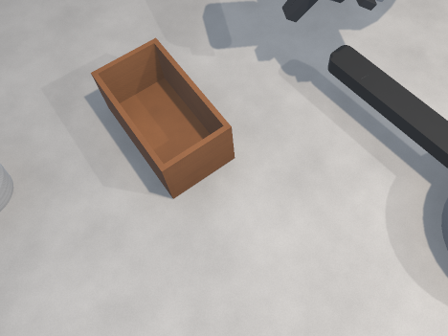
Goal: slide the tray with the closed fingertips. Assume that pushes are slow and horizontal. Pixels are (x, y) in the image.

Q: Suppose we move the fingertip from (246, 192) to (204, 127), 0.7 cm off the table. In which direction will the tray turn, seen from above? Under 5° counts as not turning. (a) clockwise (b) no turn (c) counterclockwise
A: c
